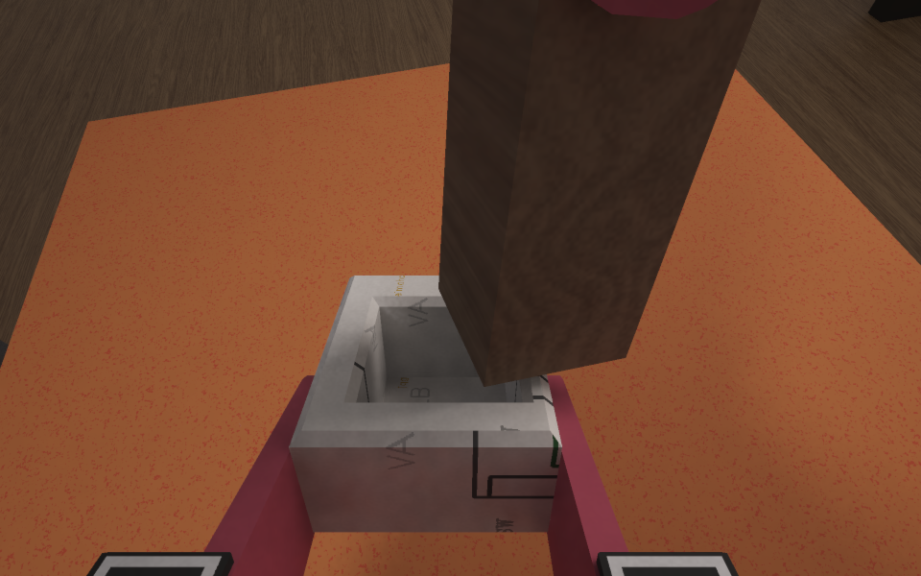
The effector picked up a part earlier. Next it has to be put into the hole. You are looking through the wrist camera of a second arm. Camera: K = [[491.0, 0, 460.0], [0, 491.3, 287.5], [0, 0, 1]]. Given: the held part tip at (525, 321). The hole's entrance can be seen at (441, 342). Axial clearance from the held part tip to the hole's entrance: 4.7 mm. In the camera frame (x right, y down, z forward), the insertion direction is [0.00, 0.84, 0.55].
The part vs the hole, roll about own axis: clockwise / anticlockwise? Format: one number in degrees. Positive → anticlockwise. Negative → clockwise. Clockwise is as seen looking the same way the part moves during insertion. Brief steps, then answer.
Across its tip, its midline runs from (458, 332) to (587, 310)
Matched to the hole, that would run from (455, 317) to (595, 325)
So it's rolled about 18° anticlockwise
Answer: 18
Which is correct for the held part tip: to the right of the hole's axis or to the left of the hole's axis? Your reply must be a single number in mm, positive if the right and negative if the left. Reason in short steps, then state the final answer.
Tip at (525, 321), hole at (441, 342)
Gap along the axis ≈ 4.7 mm
Pushed straight in, it lands at (524, 338)
Its miss has a component of 82.3 px to the right
Scale that way ≈ 4.63 px/mm
Offset = 82.3 / 4.63 = 17.8 mm
Answer: 17.8
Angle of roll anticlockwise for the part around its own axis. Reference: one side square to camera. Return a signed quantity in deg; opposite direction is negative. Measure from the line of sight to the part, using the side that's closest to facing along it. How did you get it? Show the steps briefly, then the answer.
Across its tip, its midline runs from (458, 332) to (587, 310)
Square to the camera, that would run from (457, 307) to (597, 335)
So it's rolled about 31° anticlockwise
Answer: 31
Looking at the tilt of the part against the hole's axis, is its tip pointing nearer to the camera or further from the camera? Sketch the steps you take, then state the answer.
Tip at (525, 321)
50 mm back along its center line: (574, 70)
If it were straight, that would be at (548, 65)
The difference has a component of 4.3 px nearer to the camera
At about 1.32 px/mm, that's 4.3 / 1.32 = 3.3 mm
Its back end leans asin(3.3 / 50) = 4° that way, so its tip points further from the camera
Answer: Further
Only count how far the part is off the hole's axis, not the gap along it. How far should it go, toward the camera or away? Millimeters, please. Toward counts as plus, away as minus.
+2.2 mm
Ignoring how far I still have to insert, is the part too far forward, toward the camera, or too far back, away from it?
It's too far back.
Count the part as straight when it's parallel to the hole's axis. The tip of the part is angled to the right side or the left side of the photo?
It is angled to the left side.
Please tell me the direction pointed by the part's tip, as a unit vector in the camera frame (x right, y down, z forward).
[-0.07, 0.80, 0.60]
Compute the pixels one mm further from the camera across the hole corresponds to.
3.0
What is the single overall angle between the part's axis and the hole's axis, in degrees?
6
